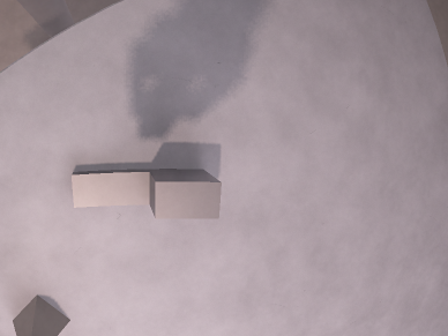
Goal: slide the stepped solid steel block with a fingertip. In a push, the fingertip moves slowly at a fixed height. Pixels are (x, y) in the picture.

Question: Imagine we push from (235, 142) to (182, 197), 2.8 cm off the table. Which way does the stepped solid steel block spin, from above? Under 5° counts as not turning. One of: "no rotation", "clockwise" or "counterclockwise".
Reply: clockwise
